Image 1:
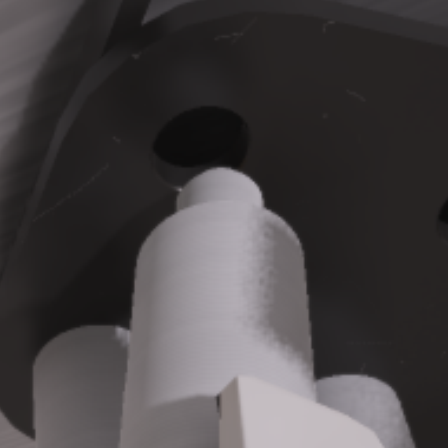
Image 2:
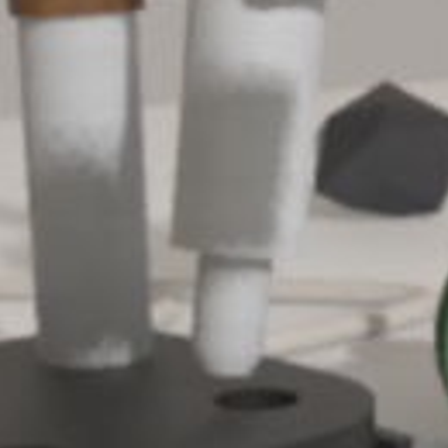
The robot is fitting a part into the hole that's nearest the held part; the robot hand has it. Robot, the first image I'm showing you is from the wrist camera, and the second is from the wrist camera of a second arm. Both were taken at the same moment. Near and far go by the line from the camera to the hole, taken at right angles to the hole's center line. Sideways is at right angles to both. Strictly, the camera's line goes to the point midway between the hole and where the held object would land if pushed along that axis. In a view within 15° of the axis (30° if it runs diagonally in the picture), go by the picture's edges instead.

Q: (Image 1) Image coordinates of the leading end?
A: [218, 192]
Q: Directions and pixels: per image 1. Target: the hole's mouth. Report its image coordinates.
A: [200, 150]
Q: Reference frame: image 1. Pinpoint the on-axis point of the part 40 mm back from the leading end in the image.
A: [217, 428]
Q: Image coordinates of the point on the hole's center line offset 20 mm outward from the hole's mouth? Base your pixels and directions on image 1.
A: [225, 257]
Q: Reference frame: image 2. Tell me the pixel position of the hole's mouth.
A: [256, 399]
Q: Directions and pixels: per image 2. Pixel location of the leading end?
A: [225, 371]
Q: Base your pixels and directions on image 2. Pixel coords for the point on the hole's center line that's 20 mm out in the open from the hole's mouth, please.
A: [250, 243]
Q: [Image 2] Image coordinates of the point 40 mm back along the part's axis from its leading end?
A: [252, 53]
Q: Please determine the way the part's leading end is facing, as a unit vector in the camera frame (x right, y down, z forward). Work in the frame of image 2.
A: [-0.07, 0.99, 0.11]
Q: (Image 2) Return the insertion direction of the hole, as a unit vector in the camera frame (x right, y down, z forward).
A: [0.06, 0.98, 0.19]
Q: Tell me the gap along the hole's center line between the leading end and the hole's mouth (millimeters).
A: 3.7 mm
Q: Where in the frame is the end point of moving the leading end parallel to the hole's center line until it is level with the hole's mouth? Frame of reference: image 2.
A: [226, 399]
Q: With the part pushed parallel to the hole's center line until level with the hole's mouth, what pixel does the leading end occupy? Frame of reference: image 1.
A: [213, 173]
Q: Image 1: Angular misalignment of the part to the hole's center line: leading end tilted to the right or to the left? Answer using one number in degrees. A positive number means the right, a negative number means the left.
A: 7
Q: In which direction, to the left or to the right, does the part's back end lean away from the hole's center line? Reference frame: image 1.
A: Left
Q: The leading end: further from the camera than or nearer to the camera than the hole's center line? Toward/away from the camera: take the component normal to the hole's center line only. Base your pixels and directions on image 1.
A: Further
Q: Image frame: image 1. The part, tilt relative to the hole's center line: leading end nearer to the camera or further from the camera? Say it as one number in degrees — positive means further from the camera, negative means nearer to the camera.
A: 5
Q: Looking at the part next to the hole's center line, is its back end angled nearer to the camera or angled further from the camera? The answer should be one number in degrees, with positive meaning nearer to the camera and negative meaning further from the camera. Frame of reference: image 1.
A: 5
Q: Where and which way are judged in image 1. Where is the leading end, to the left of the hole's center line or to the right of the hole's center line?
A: Right
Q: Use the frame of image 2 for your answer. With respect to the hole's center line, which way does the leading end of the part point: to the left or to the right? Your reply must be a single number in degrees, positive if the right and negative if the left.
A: -7
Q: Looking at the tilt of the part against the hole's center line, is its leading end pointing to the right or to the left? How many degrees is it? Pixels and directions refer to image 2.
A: Left, 7 deg
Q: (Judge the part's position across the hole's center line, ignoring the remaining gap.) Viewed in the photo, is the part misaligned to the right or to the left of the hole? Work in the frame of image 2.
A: Left
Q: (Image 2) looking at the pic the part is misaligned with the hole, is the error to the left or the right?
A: to the left
